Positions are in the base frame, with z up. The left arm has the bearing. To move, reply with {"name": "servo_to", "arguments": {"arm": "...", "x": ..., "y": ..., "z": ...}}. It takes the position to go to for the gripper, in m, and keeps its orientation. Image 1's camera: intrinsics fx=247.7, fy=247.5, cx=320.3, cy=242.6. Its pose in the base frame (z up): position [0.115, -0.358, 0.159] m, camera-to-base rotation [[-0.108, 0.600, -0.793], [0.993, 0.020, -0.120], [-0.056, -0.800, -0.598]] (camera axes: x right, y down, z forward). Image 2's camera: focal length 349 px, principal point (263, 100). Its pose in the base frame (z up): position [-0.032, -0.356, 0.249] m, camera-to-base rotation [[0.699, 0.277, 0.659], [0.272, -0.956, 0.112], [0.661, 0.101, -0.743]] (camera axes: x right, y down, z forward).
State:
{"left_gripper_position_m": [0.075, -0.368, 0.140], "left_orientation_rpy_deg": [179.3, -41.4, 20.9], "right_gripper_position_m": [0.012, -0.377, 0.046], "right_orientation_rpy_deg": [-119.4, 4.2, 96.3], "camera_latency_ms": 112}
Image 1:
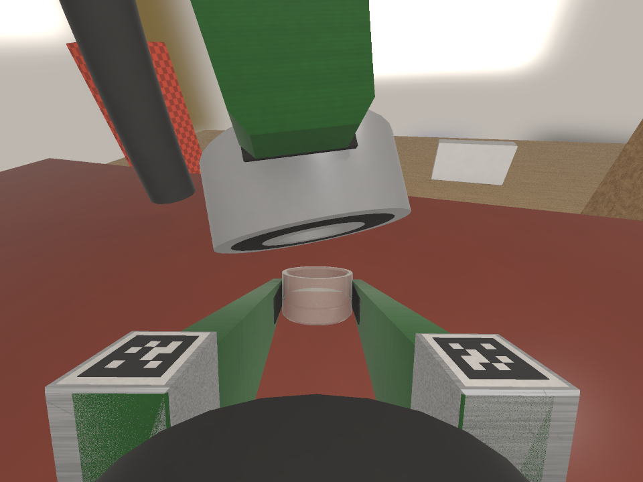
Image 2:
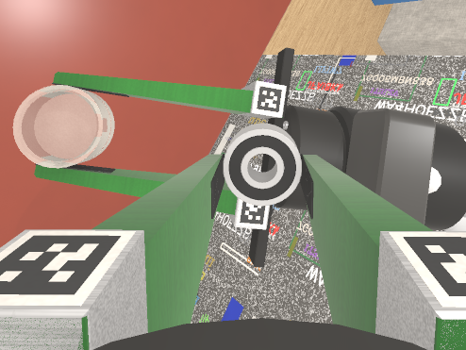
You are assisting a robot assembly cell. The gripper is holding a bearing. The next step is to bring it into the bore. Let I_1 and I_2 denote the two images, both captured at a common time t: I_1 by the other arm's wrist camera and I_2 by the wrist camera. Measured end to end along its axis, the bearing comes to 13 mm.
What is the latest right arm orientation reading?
[-119.4, 4.2, 96.3]
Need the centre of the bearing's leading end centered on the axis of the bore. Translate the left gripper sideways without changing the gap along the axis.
{"name": "servo_to", "arguments": {"arm": "left", "x": -0.004, "y": -0.380, "z": 0.087}}
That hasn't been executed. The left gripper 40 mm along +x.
{"name": "servo_to", "arguments": {"arm": "left", "x": 0.115, "y": -0.368, "z": 0.140}}
